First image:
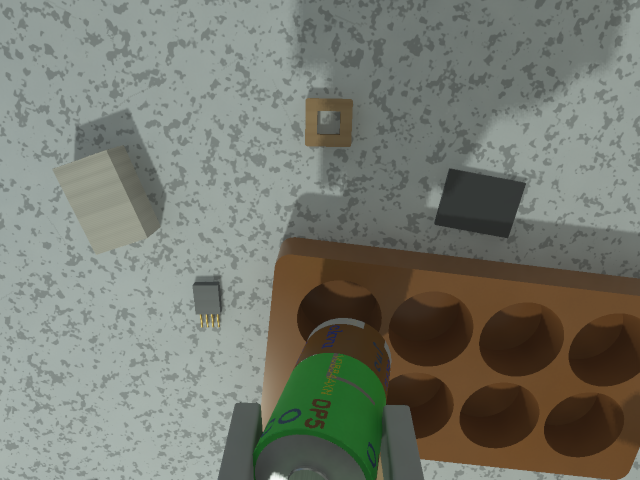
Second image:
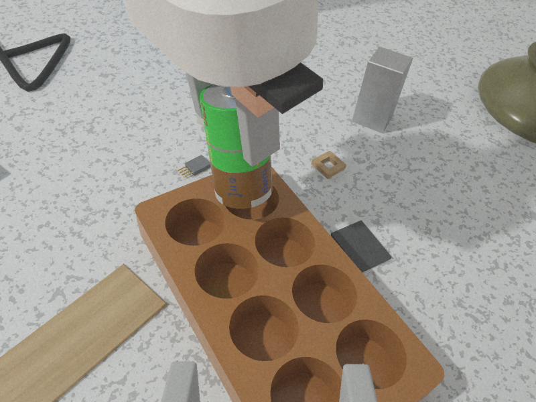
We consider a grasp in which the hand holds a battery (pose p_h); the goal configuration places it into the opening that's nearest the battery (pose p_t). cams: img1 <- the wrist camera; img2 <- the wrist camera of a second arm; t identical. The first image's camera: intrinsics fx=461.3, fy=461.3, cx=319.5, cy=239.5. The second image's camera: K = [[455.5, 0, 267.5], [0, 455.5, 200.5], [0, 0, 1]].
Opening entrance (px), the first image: (339, 319)
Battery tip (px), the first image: (347, 356)
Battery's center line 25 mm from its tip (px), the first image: (335, 397)
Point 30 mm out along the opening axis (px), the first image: (341, 361)
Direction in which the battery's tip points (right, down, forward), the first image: [0.21, -0.29, 0.93]
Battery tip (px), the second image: (243, 190)
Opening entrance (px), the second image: (251, 197)
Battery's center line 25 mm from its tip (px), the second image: (240, 154)
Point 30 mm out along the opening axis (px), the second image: (253, 162)
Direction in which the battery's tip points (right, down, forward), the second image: [0.05, 0.76, 0.65]
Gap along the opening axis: 14.5 mm
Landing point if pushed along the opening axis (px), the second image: (243, 206)
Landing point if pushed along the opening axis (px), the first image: (346, 337)
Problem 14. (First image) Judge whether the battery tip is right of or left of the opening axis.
Right
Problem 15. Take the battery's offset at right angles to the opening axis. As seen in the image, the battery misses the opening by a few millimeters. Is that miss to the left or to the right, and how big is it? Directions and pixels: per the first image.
To the right, 2.2 mm
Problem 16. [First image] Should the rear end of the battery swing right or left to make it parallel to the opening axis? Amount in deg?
12° right
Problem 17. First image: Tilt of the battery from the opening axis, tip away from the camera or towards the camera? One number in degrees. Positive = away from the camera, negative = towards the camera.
2
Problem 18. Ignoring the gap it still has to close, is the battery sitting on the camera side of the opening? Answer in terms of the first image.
No
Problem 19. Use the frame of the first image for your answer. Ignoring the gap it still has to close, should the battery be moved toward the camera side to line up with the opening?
Yes
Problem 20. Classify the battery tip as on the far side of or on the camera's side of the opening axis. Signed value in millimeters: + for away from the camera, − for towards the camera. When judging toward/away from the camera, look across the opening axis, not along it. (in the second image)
-7.4
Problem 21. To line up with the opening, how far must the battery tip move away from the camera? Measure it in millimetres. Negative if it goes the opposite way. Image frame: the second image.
7.4
